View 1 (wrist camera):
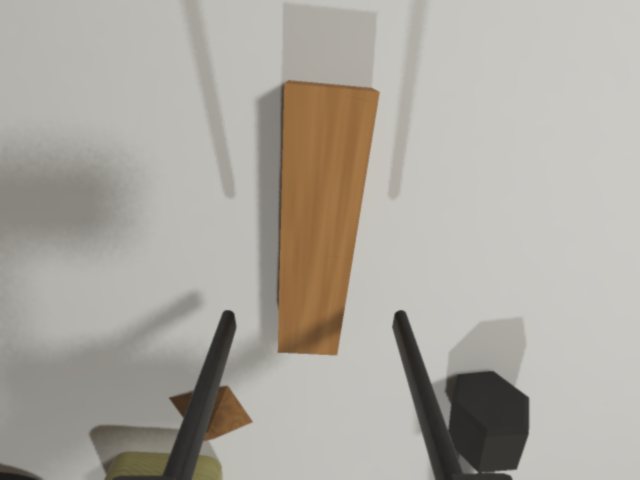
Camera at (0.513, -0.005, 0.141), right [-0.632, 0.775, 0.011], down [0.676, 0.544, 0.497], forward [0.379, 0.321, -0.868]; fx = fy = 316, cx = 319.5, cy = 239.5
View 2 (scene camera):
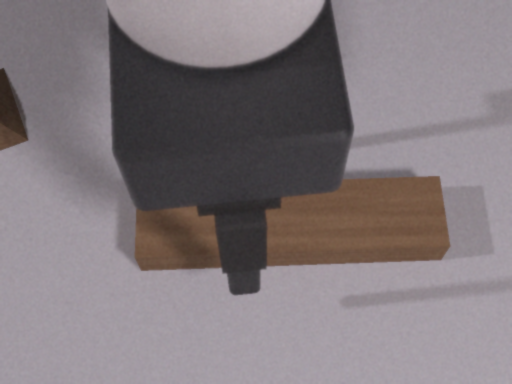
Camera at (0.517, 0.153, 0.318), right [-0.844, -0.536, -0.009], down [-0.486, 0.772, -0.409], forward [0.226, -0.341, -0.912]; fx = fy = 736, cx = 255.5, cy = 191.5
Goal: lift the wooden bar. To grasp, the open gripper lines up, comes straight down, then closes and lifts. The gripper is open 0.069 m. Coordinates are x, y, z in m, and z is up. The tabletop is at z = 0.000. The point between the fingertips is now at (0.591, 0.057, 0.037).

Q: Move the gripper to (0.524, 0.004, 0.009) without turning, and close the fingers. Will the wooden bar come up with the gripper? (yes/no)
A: yes

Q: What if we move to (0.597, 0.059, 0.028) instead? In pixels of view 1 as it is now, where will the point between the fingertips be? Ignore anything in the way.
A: (310, 313)

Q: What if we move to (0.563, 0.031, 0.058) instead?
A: (309, 277)

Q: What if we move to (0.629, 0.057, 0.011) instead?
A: (273, 324)

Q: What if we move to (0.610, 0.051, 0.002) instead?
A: (286, 289)
